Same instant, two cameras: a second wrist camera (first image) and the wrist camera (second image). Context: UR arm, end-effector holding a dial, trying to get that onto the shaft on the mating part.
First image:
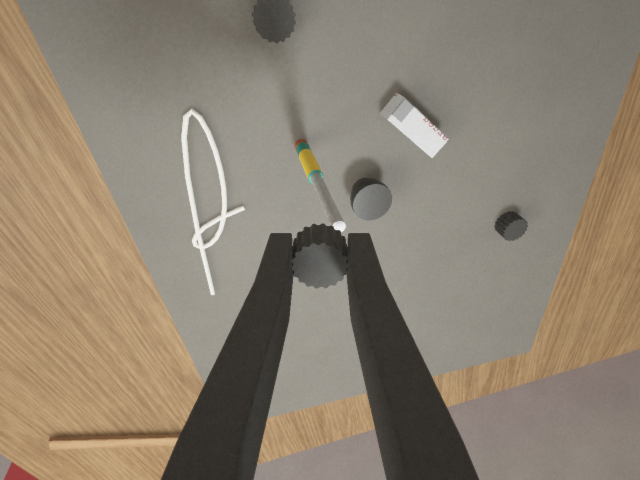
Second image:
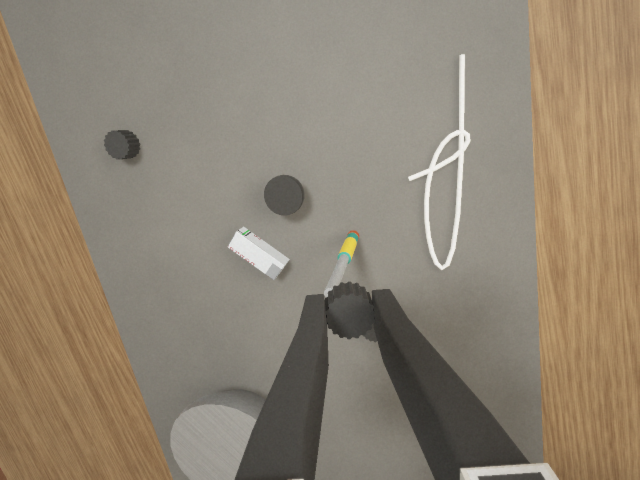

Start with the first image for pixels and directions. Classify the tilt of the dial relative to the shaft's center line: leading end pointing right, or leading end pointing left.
Right
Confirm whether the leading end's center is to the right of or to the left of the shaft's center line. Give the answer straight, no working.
Left
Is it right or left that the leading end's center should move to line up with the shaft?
Right
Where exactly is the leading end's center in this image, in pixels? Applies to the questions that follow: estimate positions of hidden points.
(319, 246)
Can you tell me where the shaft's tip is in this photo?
(338, 227)
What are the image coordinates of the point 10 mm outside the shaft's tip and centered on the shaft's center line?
(344, 239)
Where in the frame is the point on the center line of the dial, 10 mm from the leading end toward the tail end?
(319, 261)
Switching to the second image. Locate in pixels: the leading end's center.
(348, 303)
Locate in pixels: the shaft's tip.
(329, 293)
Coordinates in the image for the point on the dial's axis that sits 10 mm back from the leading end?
(349, 313)
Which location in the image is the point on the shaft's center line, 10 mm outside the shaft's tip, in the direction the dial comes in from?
(326, 302)
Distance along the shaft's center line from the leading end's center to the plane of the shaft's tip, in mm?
11.6 mm
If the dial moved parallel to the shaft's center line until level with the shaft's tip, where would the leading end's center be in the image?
(351, 292)
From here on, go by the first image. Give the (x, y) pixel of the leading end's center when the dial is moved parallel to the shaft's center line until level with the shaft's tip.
(314, 231)
